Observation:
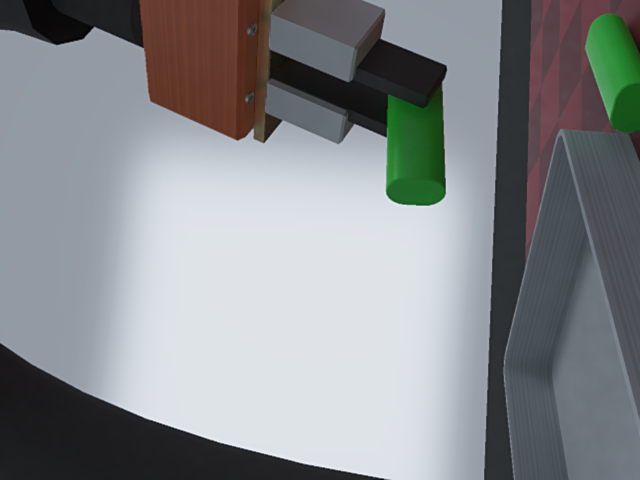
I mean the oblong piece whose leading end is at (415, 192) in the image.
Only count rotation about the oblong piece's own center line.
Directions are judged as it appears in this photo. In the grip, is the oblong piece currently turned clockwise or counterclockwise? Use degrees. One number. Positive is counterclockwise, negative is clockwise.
+6
